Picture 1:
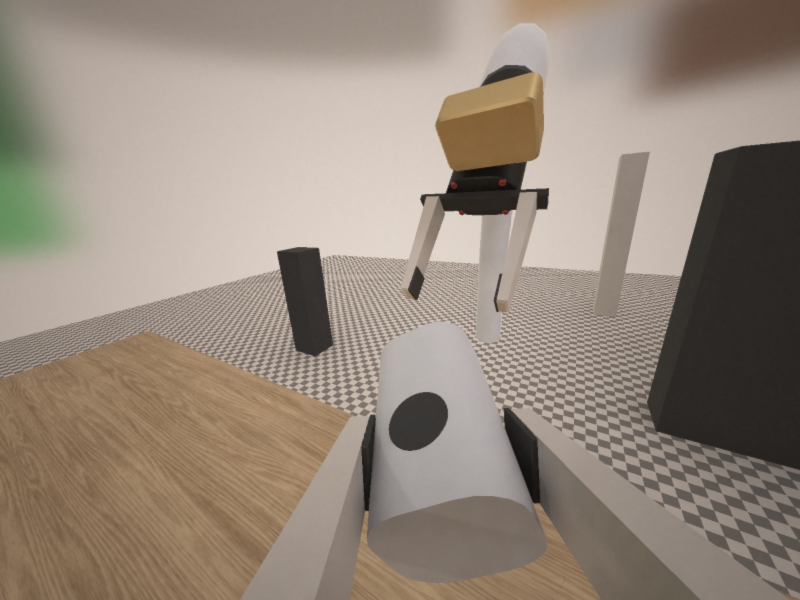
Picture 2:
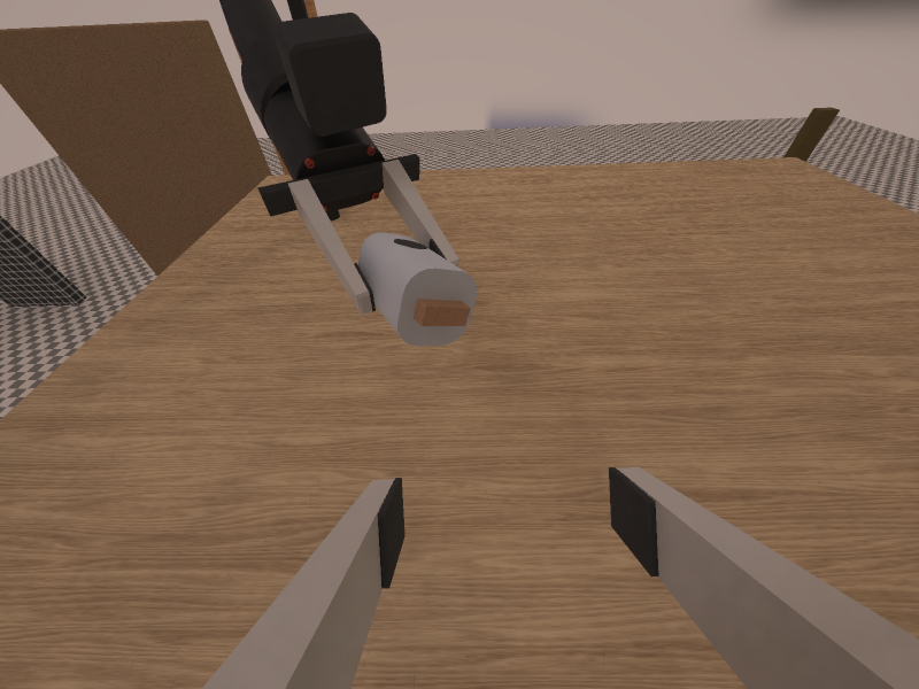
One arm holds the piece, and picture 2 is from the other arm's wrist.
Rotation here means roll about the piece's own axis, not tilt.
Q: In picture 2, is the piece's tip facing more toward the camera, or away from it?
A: Toward
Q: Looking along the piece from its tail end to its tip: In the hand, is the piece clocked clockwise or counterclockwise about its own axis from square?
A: Counterclockwise
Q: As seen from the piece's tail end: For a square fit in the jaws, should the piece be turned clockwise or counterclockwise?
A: Clockwise
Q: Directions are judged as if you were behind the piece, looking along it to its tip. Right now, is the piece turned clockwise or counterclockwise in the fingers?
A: Counterclockwise
